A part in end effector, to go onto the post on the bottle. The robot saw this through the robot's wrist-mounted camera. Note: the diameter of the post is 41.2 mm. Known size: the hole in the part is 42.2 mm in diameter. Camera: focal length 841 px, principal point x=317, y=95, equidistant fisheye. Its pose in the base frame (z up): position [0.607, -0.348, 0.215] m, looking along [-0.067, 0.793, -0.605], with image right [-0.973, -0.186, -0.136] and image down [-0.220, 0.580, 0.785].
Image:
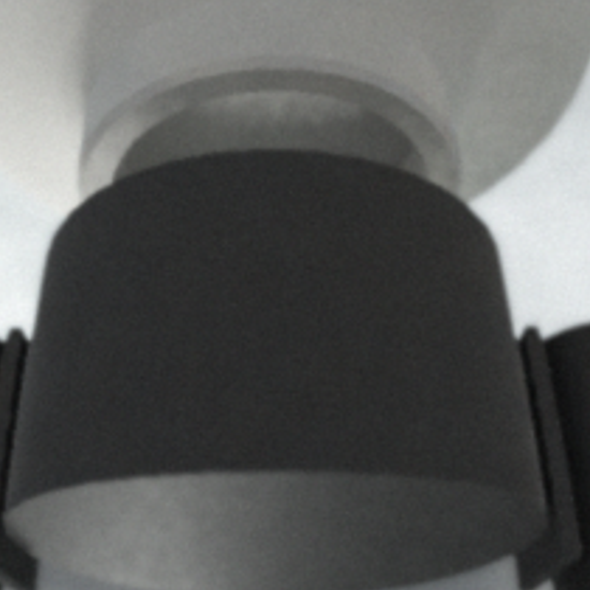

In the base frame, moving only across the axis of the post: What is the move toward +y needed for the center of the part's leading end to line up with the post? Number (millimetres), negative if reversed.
-1.4
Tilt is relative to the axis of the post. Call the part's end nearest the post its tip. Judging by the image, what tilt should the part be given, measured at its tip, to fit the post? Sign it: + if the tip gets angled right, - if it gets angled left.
-2°
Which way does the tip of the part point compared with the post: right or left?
Right
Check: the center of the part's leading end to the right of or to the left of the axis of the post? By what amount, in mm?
0.2 mm left
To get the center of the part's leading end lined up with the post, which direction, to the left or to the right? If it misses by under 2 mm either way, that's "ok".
ok
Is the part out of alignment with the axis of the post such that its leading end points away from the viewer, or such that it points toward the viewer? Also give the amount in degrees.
0°
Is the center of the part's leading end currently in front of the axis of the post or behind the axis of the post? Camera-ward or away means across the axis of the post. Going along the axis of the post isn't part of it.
behind
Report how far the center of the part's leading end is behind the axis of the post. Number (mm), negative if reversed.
1.4
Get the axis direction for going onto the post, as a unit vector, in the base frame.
[0.18, 0.15, -0.97]
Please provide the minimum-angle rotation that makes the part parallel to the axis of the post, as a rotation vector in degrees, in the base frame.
[0, -2, 0]
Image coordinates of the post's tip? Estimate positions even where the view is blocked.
x=270, y=203
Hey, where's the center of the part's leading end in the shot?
x=273, y=295
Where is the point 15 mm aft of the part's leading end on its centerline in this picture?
x=274, y=435
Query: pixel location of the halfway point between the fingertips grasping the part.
x=274, y=368
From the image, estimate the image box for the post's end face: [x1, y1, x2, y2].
[84, 68, 456, 298]
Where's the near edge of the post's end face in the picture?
x=265, y=68
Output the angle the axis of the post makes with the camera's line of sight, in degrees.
53
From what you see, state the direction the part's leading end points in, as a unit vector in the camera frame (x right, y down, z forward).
[-0.04, -0.71, 0.70]
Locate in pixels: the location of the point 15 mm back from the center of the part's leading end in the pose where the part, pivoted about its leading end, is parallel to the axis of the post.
x=280, y=435
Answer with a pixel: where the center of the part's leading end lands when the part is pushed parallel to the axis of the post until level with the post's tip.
x=269, y=211
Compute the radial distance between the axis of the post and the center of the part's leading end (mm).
1.4
